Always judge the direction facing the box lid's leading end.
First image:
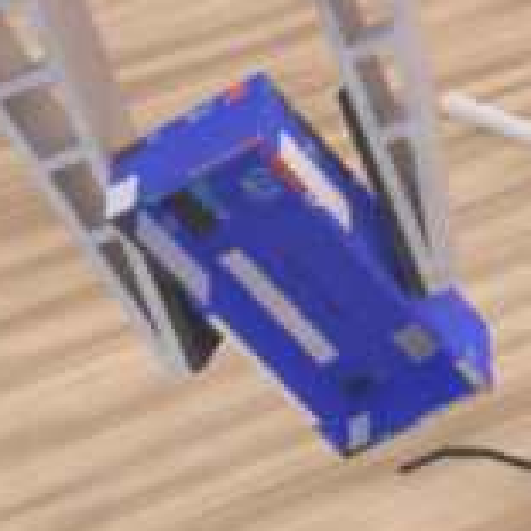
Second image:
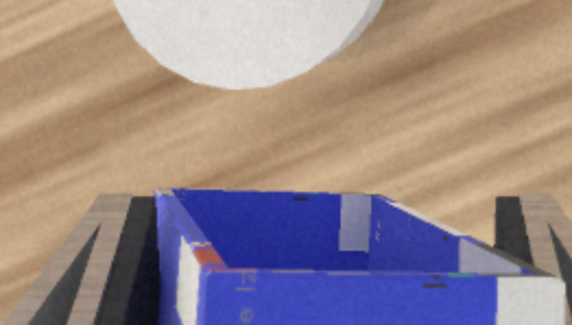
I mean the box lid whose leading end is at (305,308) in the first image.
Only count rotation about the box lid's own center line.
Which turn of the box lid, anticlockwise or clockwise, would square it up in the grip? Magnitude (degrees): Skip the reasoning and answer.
12° clockwise
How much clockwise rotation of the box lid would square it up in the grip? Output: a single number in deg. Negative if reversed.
12
